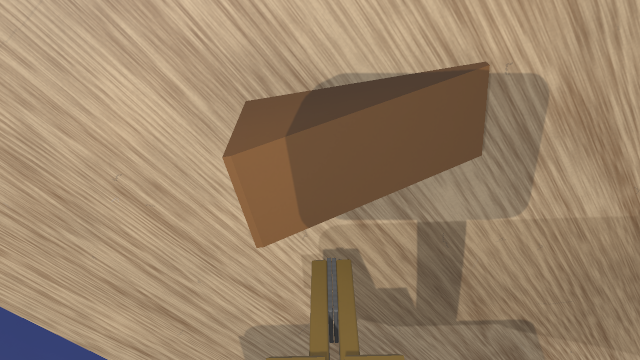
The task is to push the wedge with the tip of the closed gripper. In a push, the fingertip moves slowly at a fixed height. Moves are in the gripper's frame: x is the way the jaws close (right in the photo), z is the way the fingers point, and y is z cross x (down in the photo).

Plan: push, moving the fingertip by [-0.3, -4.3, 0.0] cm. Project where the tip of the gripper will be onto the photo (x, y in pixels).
[317, 173]

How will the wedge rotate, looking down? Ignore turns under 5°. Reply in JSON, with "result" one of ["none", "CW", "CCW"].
{"result": "CW"}
